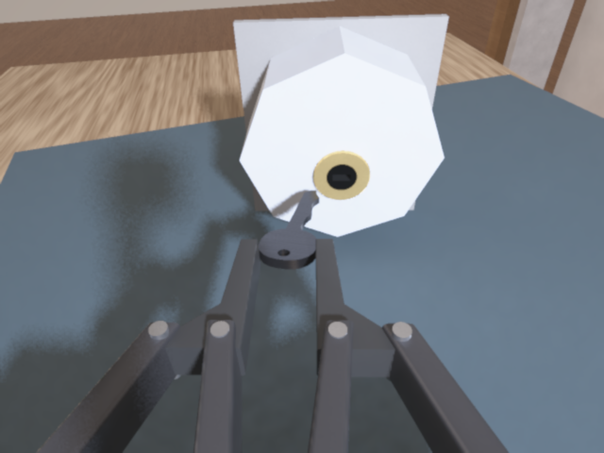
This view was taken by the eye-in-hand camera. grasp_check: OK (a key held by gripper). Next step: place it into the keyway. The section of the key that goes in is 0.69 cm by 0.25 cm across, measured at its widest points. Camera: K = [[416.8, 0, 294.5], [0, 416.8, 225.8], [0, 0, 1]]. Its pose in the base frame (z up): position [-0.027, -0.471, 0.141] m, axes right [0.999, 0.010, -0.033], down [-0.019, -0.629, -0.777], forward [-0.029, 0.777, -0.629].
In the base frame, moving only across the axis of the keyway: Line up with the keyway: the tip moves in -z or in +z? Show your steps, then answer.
Move right ≈ 11.8 mm, along [1.00, -0.02, 0.06]
Move away from the camera ≈ -2.5 mm, along [0.06, 0.00, -1.00]
z: 11.8 × 0.06 + -2.5 × -1.0 = 3.2 mm
So: +z

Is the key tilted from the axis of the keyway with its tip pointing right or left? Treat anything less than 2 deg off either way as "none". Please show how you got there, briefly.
Tip at (314, 192)
50 mm back along its center line: (283, 259)
If it were straight, that would be at (314, 281)
The difference has a component of 29.3 px left
At about 3.15 px/mm, that's 29.3 / 3.15 = 9.3 mm
Its tail end leans asin(9.3 / 50) = 11° that way, so its tip points right
So: Right

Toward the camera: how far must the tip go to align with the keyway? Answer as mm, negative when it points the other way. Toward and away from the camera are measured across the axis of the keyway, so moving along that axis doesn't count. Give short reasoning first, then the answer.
Tip at (314, 192), keyway at (341, 177)
Gap along the axis ≈ 6.5 mm
Pushed straight in, it lands at (313, 184)
Its miss has a component of 5.1 px away from the camera
Scale that way ≈ 2.0 px/mm
Offset = 5.1 / 2.0 = 2.6 mm
So: 2.6

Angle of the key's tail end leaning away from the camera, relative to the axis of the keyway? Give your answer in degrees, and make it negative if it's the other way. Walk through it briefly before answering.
Tip at (314, 192)
50 mm back along its center line: (283, 259)
If it were straight, that would be at (314, 281)
The difference has a component of 19.5 px toward the camera
At about 2.25 px/mm, that's 19.5 / 2.25 = 8.7 mm
Its tail end leans asin(8.7 / 50) = 10° that way, so its tip points away from the camera
So: -10

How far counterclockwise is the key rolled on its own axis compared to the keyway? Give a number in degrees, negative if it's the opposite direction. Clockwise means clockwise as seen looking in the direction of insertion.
0

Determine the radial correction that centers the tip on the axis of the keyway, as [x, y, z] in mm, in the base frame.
[11.6, -0.3, 3.2]

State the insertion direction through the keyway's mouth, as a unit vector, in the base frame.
[0.02, 1.00, 0.00]
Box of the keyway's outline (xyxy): [332, 174, 350, 180]
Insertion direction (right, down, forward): [0.03, -0.63, 0.78]
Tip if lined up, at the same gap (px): (342, 186)
